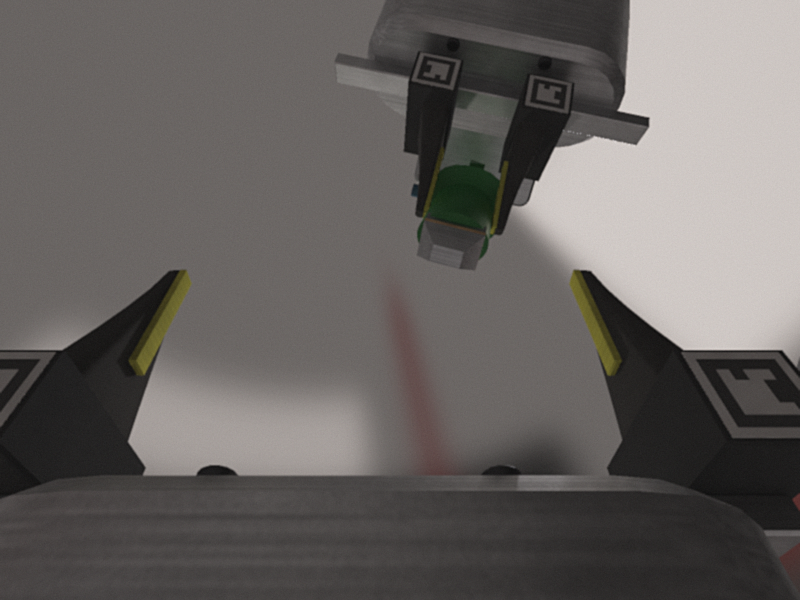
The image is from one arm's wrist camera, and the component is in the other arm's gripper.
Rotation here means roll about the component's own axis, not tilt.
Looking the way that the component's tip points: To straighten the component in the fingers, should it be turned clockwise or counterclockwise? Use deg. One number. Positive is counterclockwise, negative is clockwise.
0
